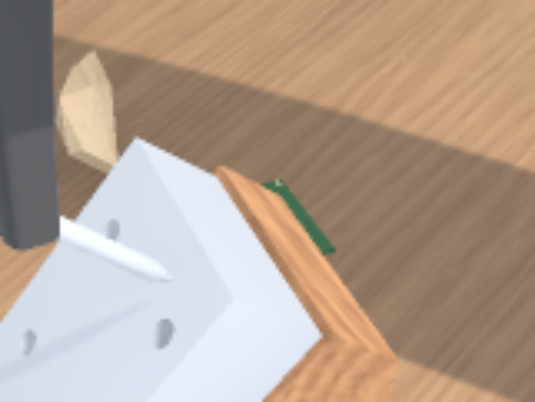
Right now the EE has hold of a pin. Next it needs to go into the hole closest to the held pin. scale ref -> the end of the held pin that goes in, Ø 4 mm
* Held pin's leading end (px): (173, 280)
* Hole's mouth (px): (162, 333)
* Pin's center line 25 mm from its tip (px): (75, 235)
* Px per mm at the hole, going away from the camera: 3.3
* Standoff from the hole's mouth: 0.26 cm
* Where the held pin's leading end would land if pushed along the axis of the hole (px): (183, 285)
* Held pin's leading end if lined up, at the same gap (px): (152, 329)
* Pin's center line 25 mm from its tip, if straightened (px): (70, 238)
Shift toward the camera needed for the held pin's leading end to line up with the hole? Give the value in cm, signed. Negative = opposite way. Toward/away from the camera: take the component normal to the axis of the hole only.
-0.06
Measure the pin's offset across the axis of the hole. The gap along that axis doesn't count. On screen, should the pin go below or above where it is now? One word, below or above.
below
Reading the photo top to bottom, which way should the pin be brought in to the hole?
Toward the bottom
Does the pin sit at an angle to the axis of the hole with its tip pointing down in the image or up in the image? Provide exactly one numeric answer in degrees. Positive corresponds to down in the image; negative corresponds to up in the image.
1.9
